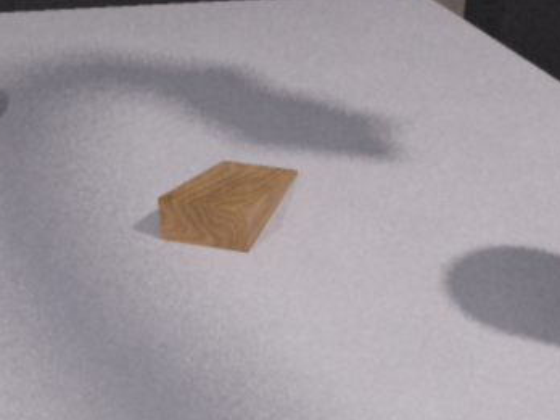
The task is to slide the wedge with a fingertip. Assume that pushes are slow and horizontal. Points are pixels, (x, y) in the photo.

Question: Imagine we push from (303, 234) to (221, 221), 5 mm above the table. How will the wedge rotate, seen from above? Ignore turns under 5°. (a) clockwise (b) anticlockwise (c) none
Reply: a
